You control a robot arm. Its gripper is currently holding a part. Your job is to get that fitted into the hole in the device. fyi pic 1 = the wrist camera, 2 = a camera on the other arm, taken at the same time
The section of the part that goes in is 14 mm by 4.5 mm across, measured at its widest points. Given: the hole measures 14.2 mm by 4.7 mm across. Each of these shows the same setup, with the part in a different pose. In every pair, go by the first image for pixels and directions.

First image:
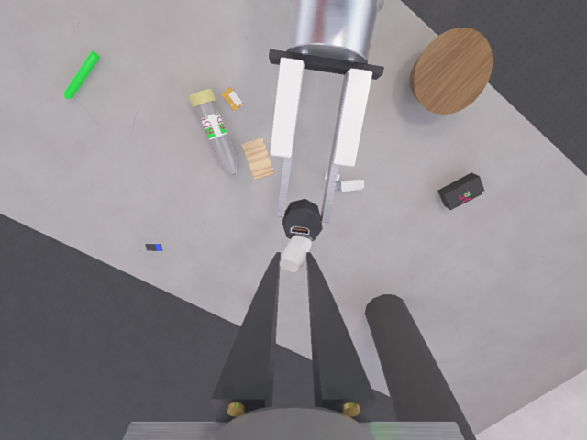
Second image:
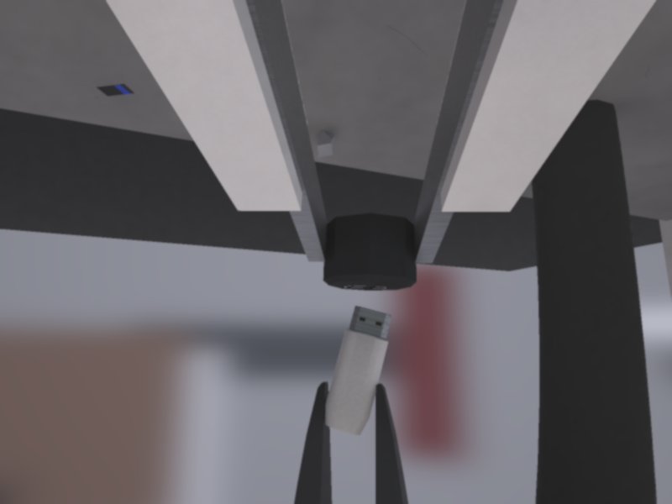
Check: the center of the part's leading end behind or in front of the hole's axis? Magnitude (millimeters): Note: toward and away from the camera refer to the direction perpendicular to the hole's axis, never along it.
behind, 2.1 mm

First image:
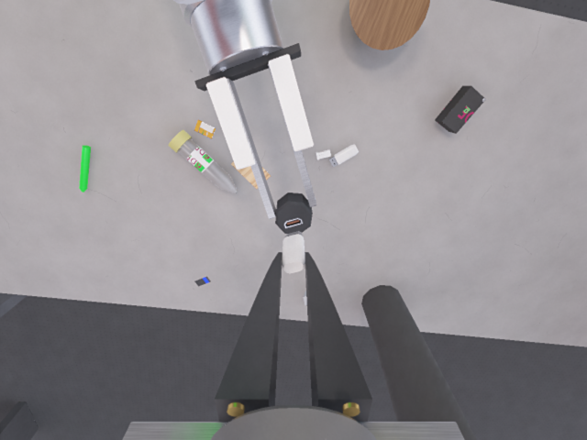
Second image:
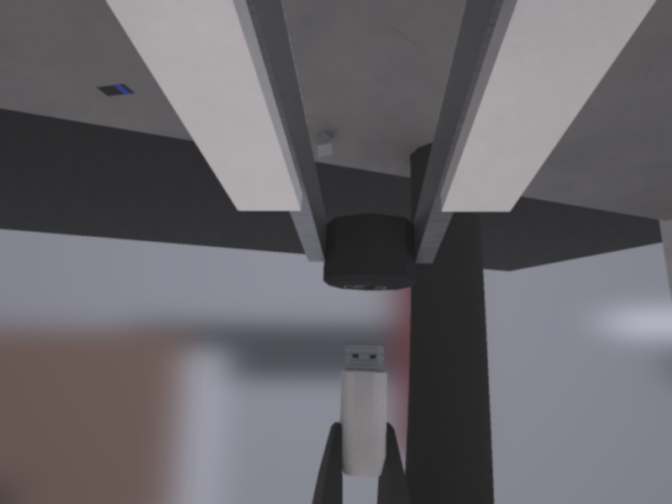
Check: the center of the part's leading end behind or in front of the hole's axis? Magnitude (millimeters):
0.0 mm

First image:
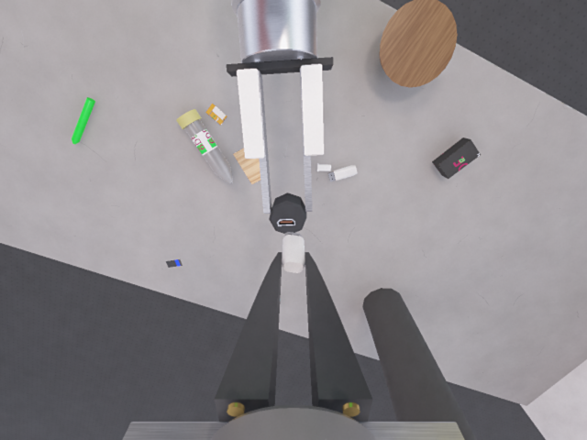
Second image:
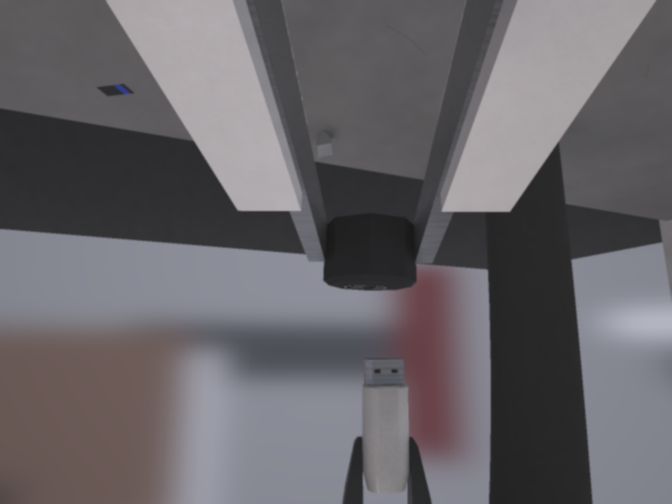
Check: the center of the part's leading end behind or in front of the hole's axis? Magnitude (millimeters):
in front, 1.6 mm

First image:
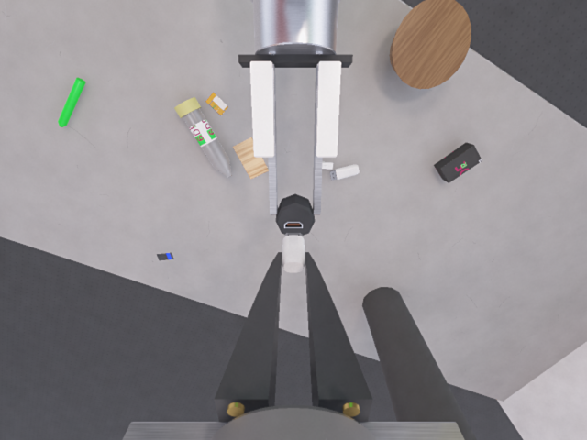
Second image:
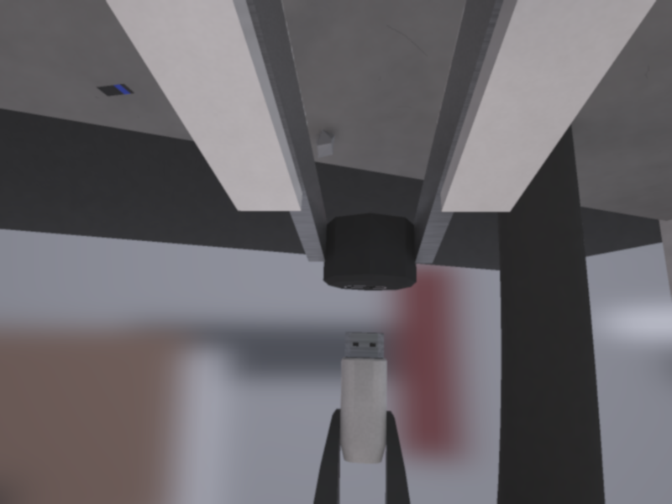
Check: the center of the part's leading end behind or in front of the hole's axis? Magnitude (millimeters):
0.0 mm
